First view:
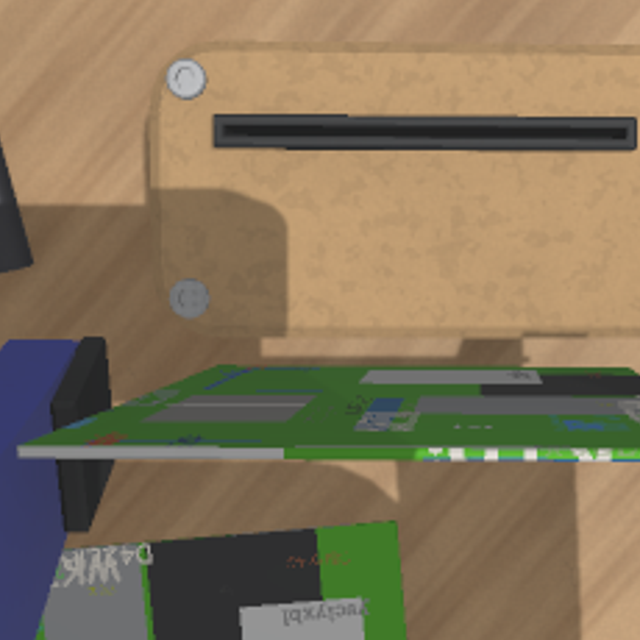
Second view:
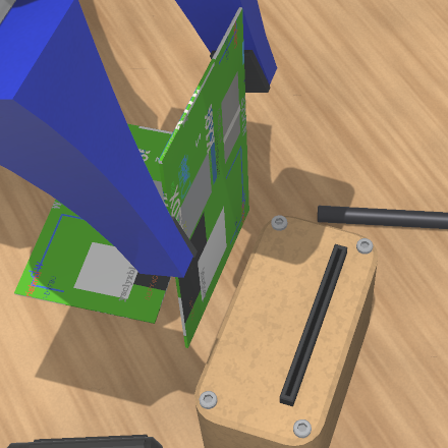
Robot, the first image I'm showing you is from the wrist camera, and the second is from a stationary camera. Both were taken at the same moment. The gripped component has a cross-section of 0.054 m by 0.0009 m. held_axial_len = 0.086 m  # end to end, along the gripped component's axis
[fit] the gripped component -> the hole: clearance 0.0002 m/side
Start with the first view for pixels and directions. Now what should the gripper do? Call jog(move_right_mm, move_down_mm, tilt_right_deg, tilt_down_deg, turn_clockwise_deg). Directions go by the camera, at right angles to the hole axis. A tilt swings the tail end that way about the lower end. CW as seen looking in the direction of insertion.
jog(0.6, -31.6, 3, 0, 0)
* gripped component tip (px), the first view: [423, 369]
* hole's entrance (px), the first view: [426, 131]
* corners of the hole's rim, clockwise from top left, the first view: [230, 125], [619, 128], [619, 138], [230, 135]
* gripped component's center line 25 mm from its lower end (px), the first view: [415, 385]
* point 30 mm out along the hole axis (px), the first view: [430, 109]
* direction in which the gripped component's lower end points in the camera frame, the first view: [0.01, -0.10, 1.00]
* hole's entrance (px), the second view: [314, 318]
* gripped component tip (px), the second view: [218, 275]
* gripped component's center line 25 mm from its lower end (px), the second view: [215, 228]
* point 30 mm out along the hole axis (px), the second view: [316, 269]
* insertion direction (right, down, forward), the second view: [-0.01, 0.54, 0.84]
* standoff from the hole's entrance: 0.0089 m
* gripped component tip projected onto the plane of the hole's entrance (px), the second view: [220, 290]
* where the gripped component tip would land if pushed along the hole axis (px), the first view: [422, 364]
